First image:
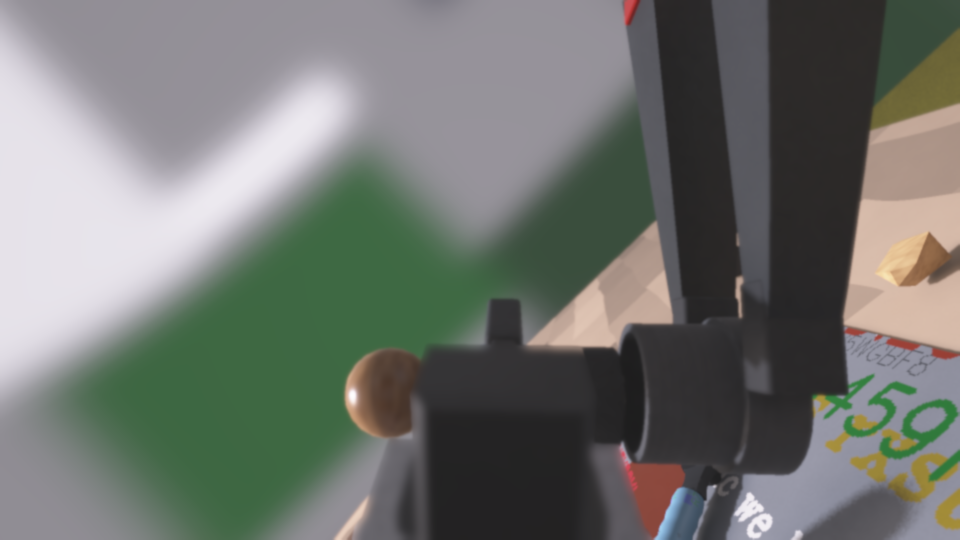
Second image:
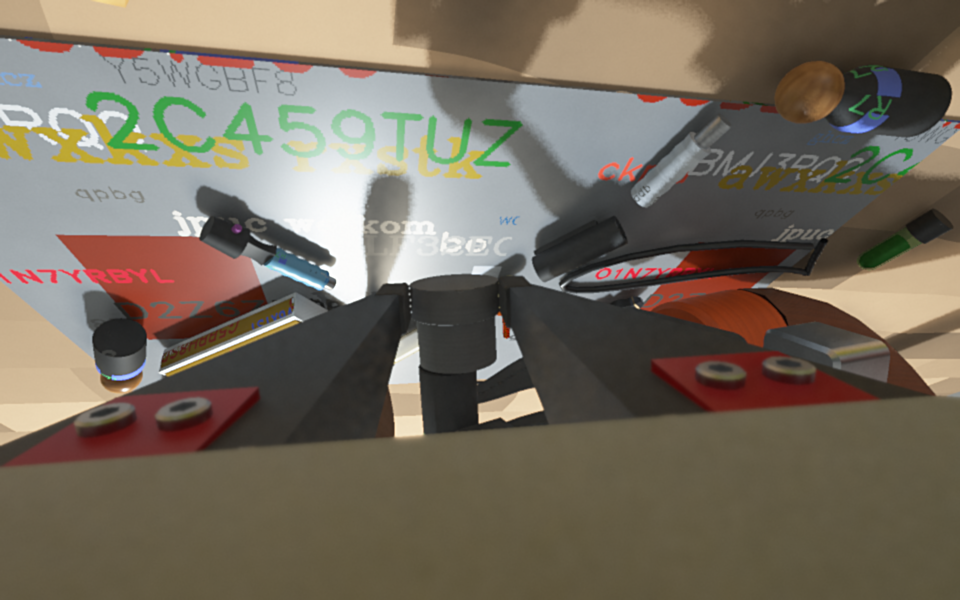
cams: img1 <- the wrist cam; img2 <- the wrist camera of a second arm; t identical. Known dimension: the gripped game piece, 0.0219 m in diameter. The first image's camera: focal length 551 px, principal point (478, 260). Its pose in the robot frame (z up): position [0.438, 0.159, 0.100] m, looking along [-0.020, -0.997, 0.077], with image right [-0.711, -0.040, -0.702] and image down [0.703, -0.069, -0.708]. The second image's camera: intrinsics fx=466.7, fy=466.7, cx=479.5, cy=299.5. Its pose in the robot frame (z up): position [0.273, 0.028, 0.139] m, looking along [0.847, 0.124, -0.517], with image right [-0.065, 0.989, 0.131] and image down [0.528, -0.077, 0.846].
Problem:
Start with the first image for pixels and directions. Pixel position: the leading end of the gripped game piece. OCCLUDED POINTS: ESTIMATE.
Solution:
(615, 397)
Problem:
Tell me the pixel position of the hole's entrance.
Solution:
(630, 391)
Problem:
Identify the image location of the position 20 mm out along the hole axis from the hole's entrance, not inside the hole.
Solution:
(535, 389)
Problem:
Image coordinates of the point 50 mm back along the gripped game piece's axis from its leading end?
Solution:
(389, 392)
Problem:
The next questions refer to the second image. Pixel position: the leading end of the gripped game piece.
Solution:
(447, 363)
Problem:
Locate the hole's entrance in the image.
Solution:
(458, 358)
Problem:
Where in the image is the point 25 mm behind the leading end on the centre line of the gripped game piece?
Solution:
(451, 424)
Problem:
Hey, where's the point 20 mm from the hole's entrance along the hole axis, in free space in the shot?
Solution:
(461, 408)
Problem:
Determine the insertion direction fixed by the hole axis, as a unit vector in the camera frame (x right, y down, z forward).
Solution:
[-0.05, -0.97, -0.23]
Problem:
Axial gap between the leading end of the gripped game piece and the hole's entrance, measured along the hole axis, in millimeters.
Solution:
2.3 mm
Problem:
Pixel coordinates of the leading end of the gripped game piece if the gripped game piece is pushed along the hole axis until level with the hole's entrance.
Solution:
(446, 358)
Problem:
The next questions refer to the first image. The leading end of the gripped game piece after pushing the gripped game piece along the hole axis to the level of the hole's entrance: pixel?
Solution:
(625, 397)
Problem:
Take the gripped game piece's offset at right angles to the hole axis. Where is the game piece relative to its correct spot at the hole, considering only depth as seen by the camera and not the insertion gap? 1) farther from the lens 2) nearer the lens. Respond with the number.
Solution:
1
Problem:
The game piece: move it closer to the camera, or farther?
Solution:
Closer
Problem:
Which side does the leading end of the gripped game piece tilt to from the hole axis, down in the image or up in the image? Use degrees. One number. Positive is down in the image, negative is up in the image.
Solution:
0.1
